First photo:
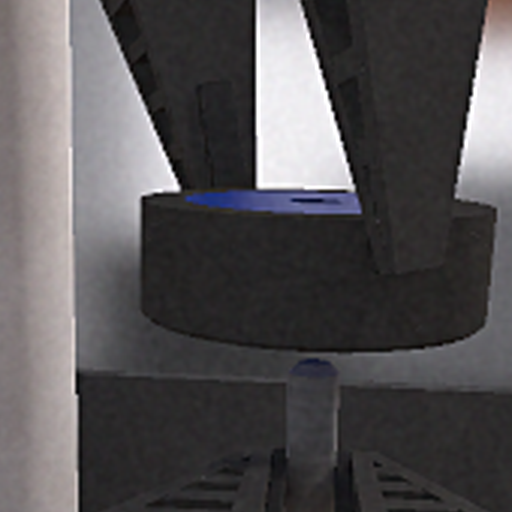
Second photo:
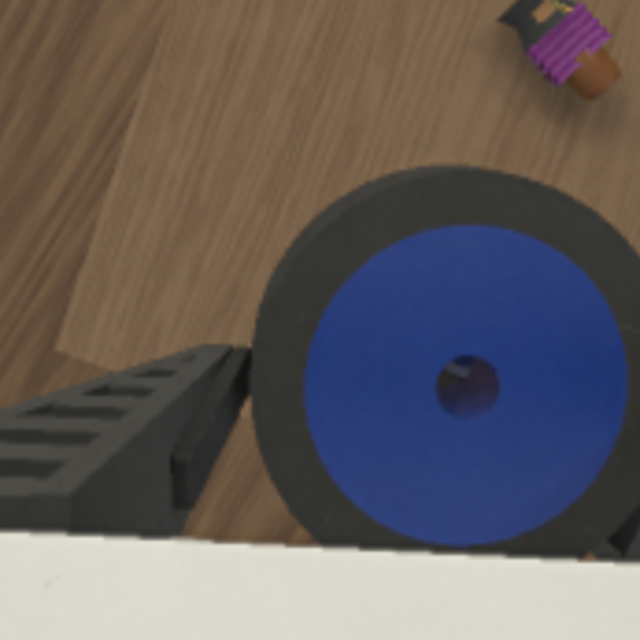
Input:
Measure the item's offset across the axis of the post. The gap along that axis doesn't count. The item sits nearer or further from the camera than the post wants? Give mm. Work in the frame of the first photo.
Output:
Further, 3 mm.
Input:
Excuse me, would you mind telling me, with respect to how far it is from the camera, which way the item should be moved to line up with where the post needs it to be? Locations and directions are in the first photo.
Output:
Nearer the camera
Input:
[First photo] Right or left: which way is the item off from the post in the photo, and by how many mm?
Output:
Left, 1 mm
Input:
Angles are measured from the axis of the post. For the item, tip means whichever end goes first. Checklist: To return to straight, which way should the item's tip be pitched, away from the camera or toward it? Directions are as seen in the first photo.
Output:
The tip should be pitched 2° toward the camera.
